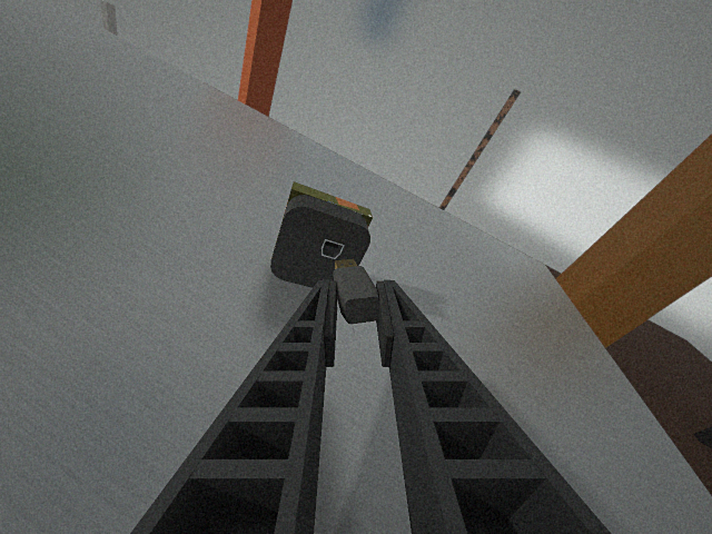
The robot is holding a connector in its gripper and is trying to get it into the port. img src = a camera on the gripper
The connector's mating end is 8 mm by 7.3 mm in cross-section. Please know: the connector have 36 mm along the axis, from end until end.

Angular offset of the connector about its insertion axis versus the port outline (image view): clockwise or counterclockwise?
counterclockwise
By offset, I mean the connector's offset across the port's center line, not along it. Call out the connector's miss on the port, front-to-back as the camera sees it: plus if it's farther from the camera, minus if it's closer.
-1.9 mm
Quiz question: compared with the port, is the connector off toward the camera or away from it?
Toward it
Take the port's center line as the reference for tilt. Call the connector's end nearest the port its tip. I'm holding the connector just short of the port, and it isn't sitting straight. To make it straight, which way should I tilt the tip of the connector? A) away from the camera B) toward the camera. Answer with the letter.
B
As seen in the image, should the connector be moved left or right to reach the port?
Left
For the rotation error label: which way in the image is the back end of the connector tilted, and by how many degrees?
Right, 6°
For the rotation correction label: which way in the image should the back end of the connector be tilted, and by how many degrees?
Left, 6°
